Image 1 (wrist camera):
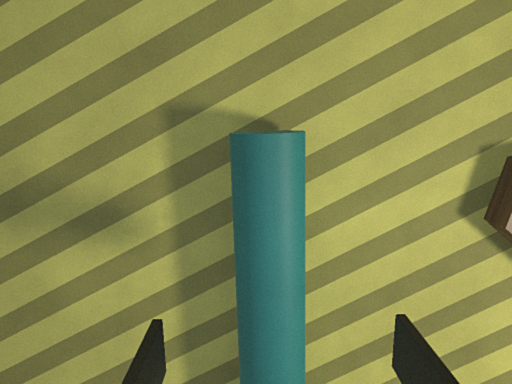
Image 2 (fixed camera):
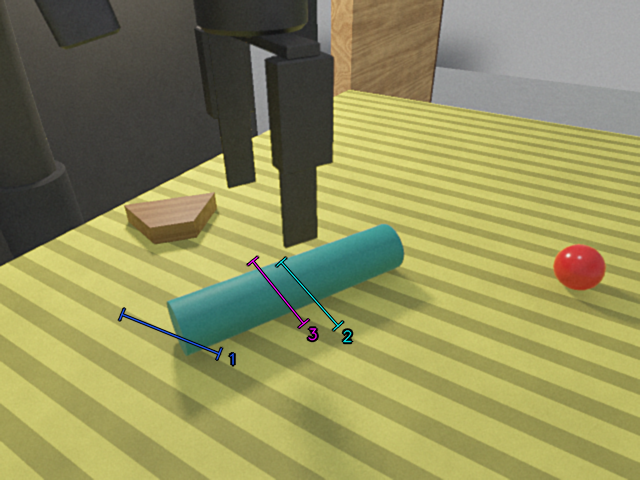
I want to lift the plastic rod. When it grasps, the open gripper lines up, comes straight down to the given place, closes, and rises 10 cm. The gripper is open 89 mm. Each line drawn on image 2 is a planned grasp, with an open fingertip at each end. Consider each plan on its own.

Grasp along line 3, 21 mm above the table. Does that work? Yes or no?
Yes

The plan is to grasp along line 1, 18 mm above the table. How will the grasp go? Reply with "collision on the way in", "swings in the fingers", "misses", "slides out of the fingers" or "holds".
slides out of the fingers

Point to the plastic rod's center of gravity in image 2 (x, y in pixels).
[295, 282]
